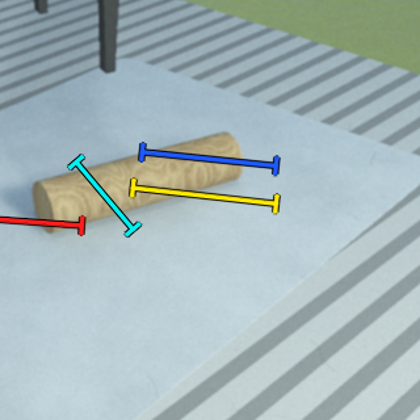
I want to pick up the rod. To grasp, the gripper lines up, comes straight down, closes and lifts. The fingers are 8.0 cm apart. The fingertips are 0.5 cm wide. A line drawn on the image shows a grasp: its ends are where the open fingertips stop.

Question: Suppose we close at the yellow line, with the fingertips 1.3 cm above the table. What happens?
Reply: A finger hits the rod on the way in.
